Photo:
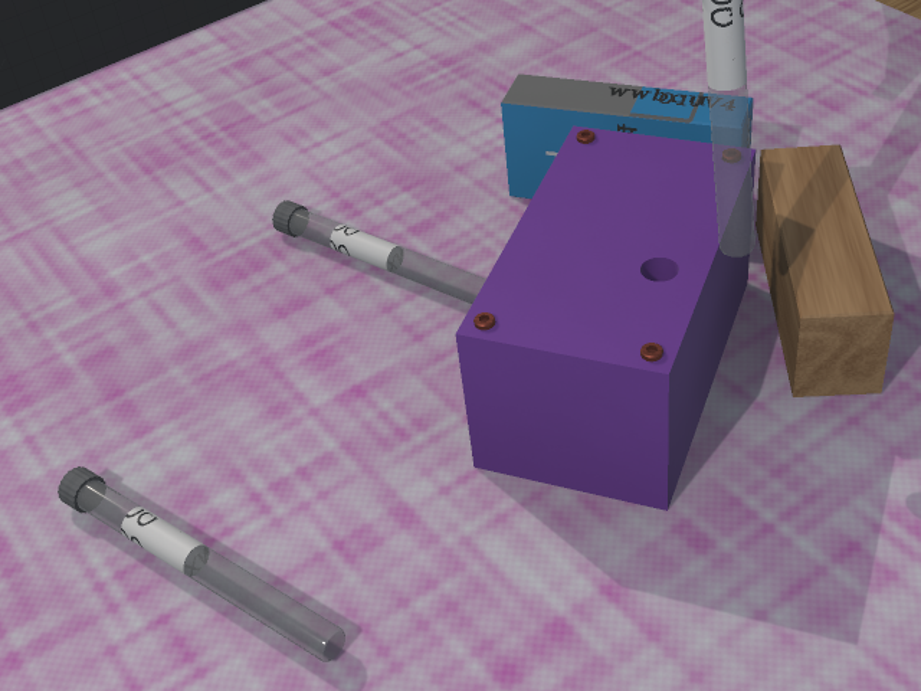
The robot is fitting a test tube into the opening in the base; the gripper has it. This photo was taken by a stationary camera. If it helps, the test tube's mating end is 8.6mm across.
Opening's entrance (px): (659, 269)
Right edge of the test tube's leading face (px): (753, 247)
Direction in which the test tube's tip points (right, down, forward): [0.18, 0.76, 0.62]
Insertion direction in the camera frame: [0.10, 0.73, 0.67]
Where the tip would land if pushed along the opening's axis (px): (736, 257)
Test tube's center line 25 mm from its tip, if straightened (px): (741, 164)
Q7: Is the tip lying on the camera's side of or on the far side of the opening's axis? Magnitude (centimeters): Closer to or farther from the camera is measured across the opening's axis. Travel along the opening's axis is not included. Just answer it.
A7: 0.53 cm to the far side
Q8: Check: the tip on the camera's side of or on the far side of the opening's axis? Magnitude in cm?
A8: 0.53 cm to the far side
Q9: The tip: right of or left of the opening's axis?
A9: Right
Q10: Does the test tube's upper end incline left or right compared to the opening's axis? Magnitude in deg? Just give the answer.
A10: 5° left
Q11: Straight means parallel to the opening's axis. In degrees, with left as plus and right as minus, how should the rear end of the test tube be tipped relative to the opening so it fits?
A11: -5°
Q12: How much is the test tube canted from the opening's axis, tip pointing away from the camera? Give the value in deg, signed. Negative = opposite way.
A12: -3
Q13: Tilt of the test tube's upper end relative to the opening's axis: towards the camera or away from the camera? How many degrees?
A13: 3° away
